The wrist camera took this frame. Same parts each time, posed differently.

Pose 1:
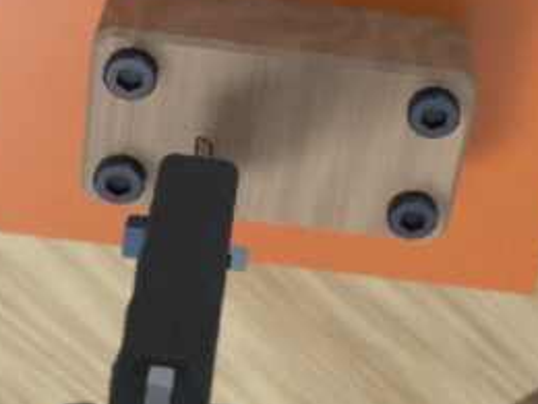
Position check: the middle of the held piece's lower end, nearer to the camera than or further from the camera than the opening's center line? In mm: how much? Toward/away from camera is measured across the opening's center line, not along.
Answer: 0.2 mm nearer
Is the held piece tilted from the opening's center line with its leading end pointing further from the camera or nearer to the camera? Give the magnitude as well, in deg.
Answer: 0.0 degrees
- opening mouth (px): (202,158)

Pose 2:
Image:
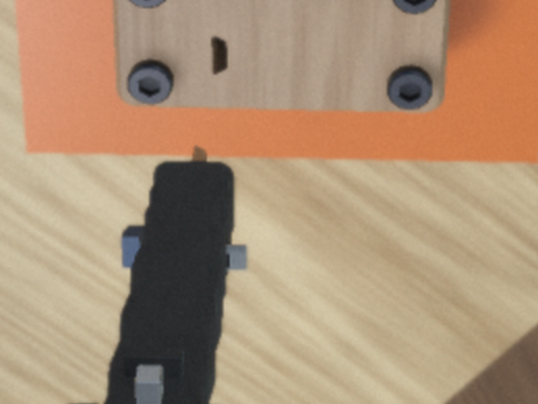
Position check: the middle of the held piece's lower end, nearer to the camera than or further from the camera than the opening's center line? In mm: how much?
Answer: 0.0 mm
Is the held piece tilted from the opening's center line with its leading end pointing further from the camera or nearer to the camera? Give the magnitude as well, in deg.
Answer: 0.0 degrees
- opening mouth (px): (219,55)

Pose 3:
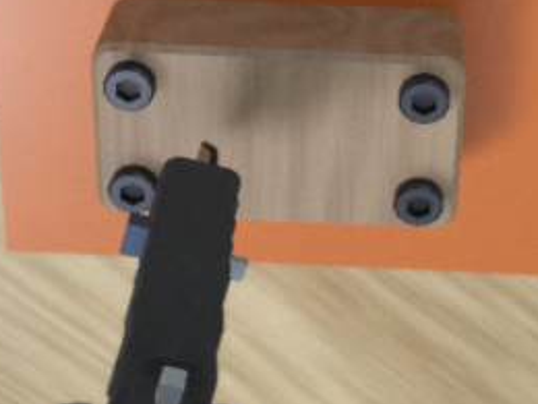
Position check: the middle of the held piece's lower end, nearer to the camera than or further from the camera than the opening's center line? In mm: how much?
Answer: 3.6 mm nearer
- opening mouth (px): (209,162)

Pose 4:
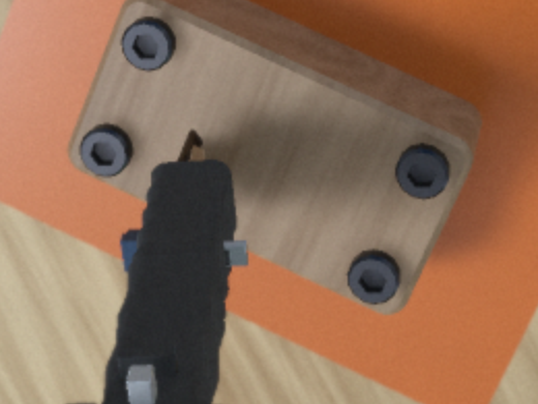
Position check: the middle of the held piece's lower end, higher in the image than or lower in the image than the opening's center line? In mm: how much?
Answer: 1.1 mm lower
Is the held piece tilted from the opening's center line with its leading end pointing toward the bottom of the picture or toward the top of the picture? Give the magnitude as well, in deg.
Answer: 11.3 degrees up
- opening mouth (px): (189,153)

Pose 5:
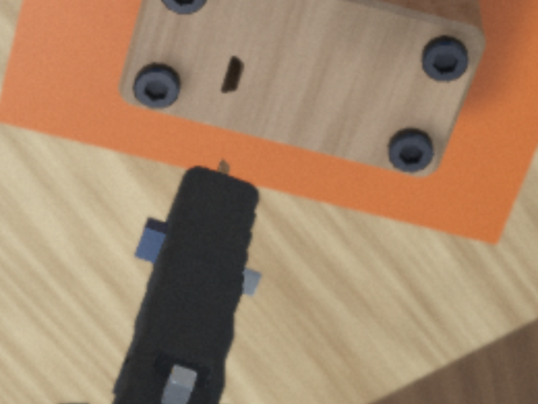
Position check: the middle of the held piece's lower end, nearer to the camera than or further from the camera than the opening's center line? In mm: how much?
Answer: 1.4 mm further
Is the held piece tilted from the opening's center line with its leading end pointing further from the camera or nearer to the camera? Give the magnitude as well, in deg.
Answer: 2.0 degrees further
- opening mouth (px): (233,75)

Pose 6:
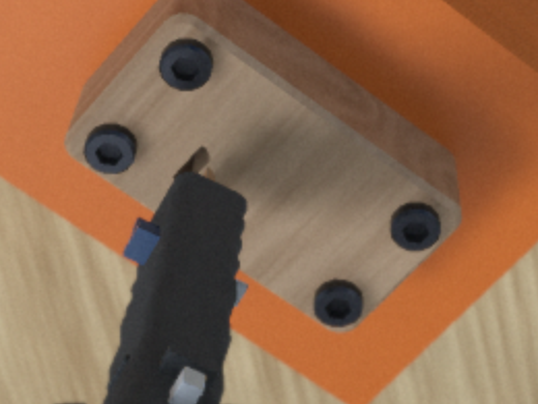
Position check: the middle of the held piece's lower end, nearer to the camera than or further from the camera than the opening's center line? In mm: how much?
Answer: 1.0 mm further
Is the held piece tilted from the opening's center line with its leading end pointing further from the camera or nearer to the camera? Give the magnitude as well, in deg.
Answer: 2.4 degrees further
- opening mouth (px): (193,166)

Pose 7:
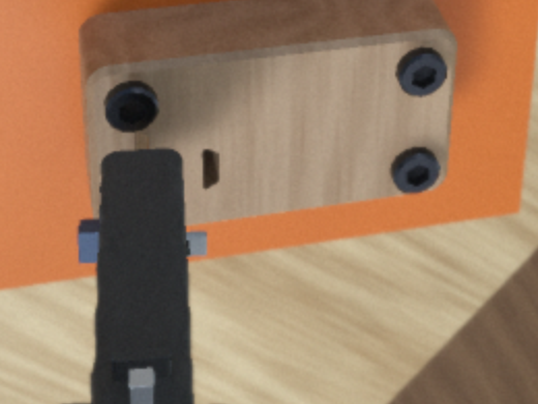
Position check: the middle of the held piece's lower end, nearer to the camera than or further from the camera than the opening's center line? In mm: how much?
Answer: 7.0 mm nearer
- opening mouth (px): (210,168)

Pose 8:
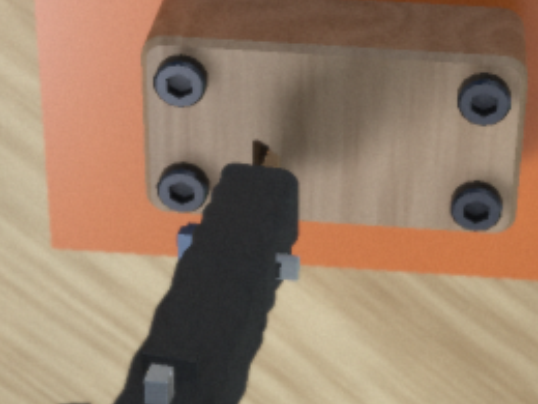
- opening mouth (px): (261,161)
